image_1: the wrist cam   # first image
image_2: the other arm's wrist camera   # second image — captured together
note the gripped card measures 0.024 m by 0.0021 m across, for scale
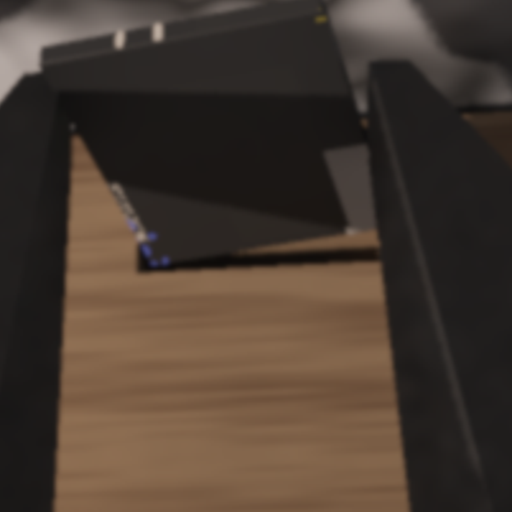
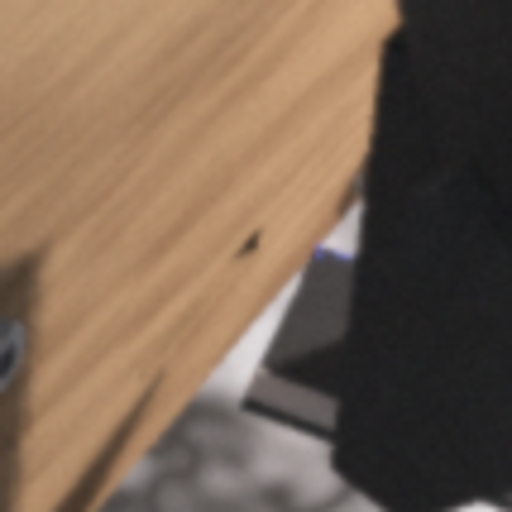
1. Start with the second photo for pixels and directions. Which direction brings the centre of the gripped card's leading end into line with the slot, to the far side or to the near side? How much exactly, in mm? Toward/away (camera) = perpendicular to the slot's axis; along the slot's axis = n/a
Far side, 3.9 mm
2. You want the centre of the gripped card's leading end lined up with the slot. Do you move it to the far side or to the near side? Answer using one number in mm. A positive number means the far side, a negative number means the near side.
3.9
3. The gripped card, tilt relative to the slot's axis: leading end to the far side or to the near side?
Near side
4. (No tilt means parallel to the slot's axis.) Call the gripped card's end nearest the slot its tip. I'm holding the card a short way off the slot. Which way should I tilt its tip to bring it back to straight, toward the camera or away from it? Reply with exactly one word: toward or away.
away
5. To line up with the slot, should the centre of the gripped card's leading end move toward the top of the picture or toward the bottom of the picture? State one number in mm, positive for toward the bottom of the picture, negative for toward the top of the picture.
1.3
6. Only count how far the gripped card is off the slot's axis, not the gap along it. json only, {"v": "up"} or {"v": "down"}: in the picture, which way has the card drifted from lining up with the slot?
{"v": "up"}
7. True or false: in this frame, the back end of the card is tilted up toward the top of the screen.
True
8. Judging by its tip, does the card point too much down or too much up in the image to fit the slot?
down
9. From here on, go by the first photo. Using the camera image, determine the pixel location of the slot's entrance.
(257, 252)
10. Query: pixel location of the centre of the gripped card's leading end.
(270, 238)
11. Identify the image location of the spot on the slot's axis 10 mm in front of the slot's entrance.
(250, 205)
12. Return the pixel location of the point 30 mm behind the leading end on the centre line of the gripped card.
(184, 43)
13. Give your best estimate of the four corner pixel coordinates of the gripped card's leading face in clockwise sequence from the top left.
(153, 248), (391, 210), (393, 228), (153, 266)
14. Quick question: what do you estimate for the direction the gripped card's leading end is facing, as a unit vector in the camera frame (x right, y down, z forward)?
[0.26, 0.66, 0.71]
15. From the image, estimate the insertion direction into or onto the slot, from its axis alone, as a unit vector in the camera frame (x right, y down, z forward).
[0.09, 0.61, 0.79]
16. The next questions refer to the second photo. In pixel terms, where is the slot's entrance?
(201, 301)
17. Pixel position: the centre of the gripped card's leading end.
(279, 323)
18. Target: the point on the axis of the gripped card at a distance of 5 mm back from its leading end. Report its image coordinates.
(324, 341)
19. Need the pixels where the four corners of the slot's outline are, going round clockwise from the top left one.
(261, 224), (257, 249), (138, 384), (141, 359)
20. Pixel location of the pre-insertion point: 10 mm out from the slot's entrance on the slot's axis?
(284, 339)
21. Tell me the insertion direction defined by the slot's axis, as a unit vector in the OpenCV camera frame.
[-0.83, -0.45, 0.34]
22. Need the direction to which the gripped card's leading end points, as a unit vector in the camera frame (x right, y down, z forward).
[-0.91, -0.38, 0.17]
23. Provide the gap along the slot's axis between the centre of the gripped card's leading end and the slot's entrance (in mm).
9.8 mm
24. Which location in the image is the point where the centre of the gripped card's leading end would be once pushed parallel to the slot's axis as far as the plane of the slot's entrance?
(196, 286)
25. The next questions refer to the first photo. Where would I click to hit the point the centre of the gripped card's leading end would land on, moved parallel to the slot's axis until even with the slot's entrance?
(276, 283)
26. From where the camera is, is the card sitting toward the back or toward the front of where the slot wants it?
front
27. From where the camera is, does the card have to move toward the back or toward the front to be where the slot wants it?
back
